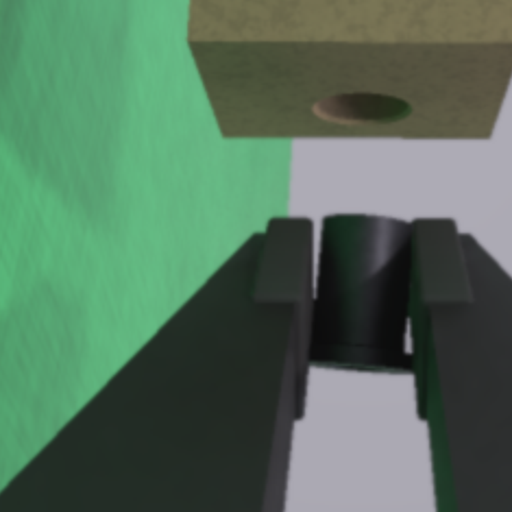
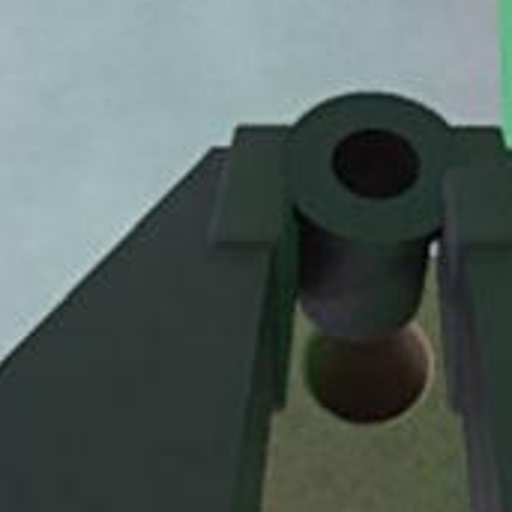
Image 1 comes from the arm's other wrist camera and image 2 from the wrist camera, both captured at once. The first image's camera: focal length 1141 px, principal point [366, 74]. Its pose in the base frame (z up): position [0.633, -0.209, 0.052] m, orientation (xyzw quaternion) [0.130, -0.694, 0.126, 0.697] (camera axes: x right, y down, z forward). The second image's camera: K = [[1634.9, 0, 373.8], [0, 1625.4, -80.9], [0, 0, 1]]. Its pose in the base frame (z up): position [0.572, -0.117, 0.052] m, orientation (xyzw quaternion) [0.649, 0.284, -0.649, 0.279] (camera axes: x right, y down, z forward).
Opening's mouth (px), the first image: [362, 109]
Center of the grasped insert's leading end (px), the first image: [368, 222]
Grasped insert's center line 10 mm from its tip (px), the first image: [361, 307]
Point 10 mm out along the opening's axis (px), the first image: [362, 187]
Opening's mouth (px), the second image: [367, 364]
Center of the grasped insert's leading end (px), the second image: [359, 285]
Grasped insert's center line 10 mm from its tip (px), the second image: [368, 216]
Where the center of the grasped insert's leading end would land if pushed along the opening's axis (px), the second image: [359, 366]
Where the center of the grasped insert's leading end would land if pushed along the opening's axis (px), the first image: [368, 109]
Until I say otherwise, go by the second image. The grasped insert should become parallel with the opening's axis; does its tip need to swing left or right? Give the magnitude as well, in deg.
4.4 degrees right
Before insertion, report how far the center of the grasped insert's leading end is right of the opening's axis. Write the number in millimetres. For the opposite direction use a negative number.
-1
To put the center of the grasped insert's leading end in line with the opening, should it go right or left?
Right
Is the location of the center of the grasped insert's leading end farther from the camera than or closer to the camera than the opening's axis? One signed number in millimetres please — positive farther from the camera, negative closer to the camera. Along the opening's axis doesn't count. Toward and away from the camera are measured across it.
0
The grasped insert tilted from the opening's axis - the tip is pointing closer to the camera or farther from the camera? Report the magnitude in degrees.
3.4 degrees closer
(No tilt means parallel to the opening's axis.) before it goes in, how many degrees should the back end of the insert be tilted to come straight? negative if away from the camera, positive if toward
+3.4°
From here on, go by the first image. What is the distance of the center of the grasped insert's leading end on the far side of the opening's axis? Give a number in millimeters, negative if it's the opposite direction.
0
